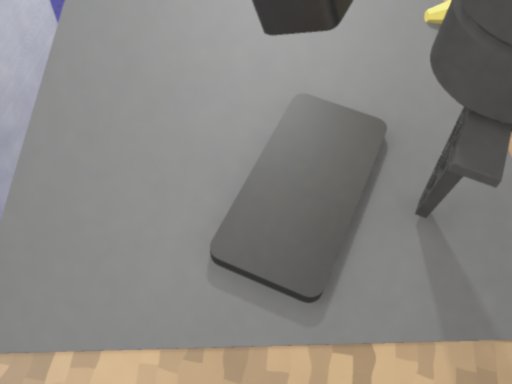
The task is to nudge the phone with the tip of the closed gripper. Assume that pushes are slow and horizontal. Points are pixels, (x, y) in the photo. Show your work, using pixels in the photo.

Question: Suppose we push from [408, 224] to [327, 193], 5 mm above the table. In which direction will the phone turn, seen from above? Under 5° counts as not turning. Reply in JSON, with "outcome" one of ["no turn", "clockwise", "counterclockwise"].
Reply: Center of mass: [305, 184]
The line of the push goes through the center of mass.
That leaves almost no lever to turn it.
Answer: {"outcome": "no turn"}
